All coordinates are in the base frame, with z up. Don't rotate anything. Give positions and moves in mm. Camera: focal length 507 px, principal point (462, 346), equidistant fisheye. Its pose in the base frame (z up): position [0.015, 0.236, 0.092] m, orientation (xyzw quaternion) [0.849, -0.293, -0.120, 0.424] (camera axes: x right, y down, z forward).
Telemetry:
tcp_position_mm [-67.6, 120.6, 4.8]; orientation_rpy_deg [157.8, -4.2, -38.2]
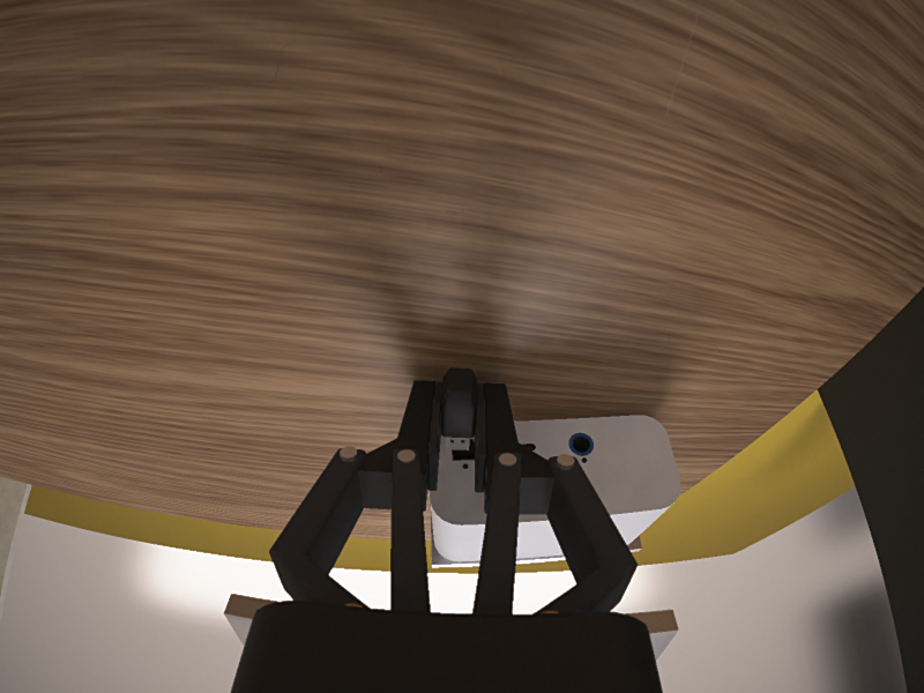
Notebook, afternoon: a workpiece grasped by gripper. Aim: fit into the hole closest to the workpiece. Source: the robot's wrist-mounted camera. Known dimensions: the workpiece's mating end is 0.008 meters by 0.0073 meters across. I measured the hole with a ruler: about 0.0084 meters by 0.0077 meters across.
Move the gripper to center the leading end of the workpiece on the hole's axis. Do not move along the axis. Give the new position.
[-65.5, 118.9, 4.9]
